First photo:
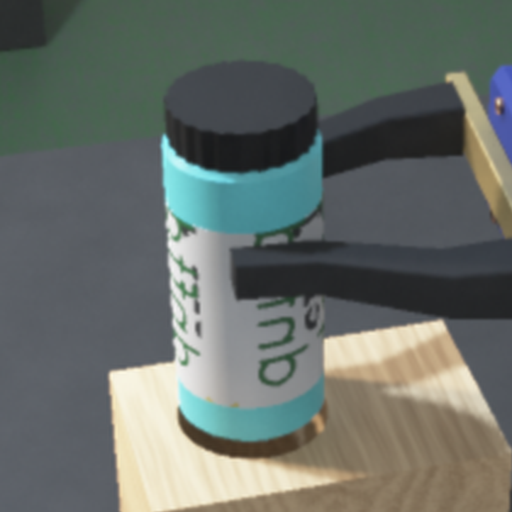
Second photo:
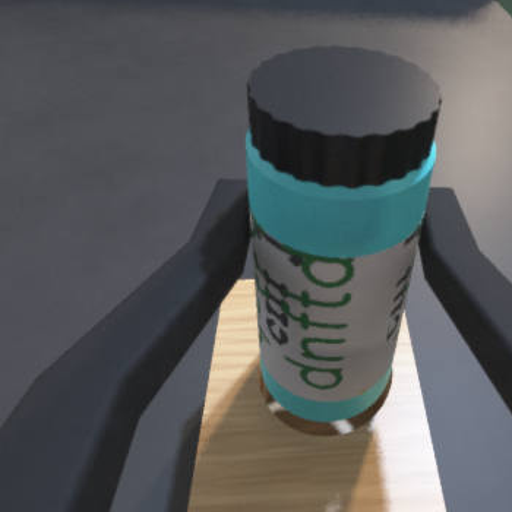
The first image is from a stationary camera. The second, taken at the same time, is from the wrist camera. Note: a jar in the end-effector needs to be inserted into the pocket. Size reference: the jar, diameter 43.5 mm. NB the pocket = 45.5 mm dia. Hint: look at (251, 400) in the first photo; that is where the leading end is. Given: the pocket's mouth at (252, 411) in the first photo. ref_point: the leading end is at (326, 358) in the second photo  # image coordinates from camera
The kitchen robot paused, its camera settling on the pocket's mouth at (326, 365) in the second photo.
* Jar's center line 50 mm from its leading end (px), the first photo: (246, 259)
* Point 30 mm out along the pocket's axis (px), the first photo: (249, 329)
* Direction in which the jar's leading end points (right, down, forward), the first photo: [0.02, 0.80, 0.60]
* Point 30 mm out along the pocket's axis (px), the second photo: (329, 310)
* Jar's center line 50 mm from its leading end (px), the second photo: (333, 254)
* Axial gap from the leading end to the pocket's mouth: 4 mm
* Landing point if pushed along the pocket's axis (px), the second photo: (326, 365)
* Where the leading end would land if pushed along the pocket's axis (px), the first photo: (252, 412)
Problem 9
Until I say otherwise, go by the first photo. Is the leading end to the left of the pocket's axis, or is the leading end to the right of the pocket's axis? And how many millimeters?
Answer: 0 mm
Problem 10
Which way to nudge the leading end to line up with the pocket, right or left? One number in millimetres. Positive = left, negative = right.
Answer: 0
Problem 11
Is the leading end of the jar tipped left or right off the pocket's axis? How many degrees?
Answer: Right, 0.2°
